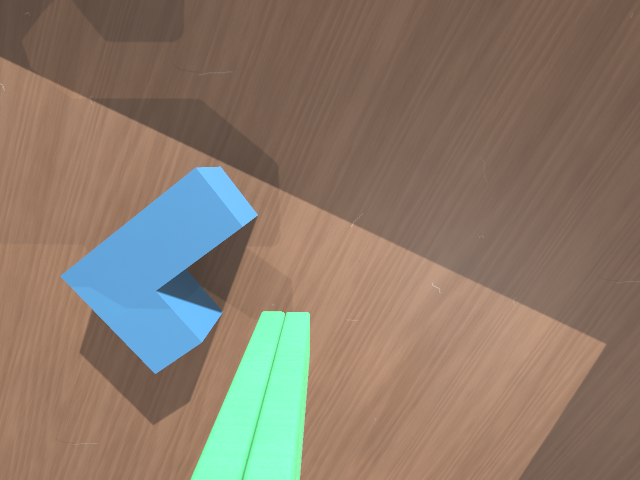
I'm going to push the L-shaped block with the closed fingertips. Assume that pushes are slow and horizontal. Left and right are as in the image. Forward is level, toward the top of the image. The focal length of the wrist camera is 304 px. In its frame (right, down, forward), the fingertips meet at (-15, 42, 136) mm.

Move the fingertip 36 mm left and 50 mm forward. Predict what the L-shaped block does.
It slides, and turns counterclockwise by about 30° (seen from above).
